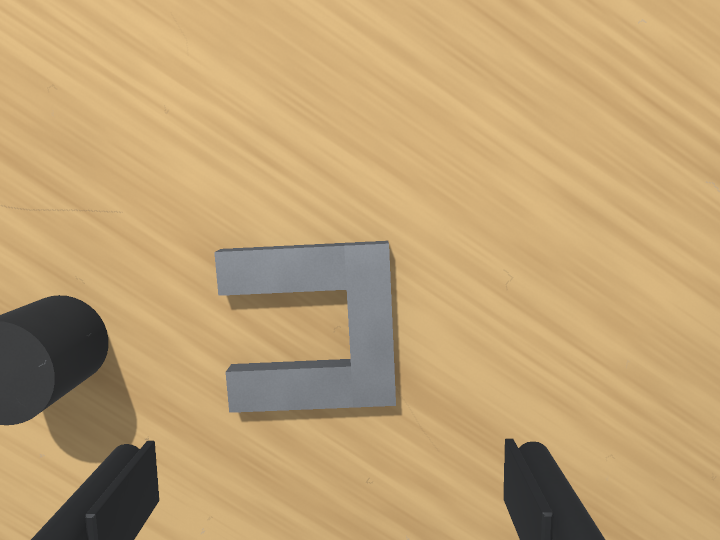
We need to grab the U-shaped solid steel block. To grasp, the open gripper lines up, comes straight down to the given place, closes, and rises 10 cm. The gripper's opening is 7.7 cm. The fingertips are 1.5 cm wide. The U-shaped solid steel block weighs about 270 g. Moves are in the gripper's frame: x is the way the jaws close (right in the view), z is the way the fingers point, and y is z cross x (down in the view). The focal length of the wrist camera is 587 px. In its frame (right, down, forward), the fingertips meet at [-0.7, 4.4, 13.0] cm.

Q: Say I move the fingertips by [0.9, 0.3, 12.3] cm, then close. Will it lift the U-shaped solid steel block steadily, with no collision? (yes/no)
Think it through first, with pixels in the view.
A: Open fingertips: [280, 334] and [459, 332]
Their height above the table: 0.5 cm
Way in: clear.
The fingers overlap it by 0.5 cm from their tips.
Width at the pads: 1.8 cm
Once gripped, the pads press on it head-on.
Weight: about 270 g
Center of mass: [319, 326], 2.2 cm horizontally from the middle of where it's gripped
The pads can hold that.
Answer: yes
